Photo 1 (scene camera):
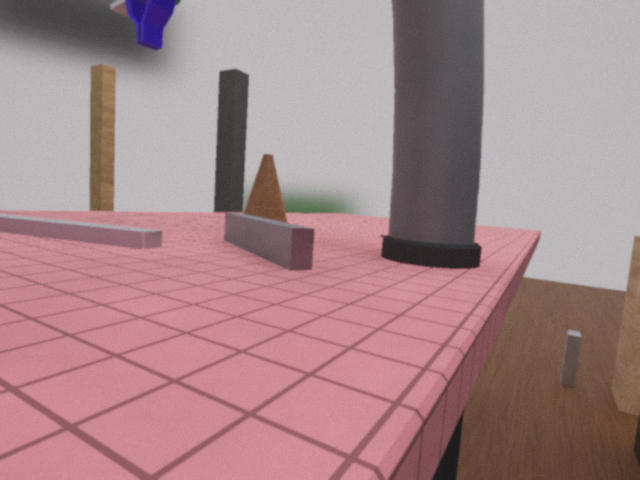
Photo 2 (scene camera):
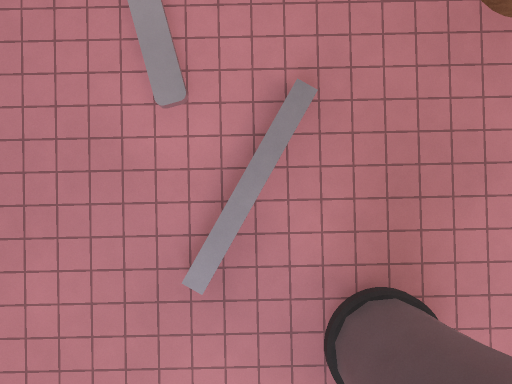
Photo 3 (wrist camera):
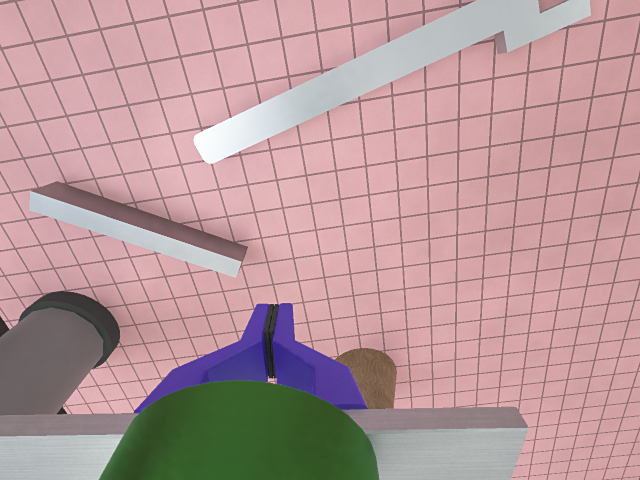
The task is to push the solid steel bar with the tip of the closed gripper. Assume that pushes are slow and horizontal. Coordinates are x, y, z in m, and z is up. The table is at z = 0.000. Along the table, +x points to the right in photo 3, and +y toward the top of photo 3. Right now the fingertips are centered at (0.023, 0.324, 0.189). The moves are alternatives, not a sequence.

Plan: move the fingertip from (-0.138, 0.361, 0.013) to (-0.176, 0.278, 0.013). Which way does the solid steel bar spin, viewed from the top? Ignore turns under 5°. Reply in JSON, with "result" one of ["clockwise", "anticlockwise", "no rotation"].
{"result": "anticlockwise"}

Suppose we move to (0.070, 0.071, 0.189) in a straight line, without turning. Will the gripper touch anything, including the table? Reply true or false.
false

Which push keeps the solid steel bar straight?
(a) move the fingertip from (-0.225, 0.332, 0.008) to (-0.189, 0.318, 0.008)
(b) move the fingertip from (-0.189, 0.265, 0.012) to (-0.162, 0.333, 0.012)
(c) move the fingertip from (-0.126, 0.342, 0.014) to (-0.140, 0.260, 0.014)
(a)

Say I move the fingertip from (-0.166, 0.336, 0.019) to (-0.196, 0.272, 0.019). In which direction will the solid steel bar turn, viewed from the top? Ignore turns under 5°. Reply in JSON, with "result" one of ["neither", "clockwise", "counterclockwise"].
{"result": "counterclockwise"}

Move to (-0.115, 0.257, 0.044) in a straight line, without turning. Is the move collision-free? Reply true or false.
true

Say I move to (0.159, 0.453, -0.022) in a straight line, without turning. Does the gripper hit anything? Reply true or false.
true

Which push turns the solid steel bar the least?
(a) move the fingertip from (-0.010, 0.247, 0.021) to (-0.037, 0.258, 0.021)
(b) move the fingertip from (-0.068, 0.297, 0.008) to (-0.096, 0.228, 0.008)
(a)
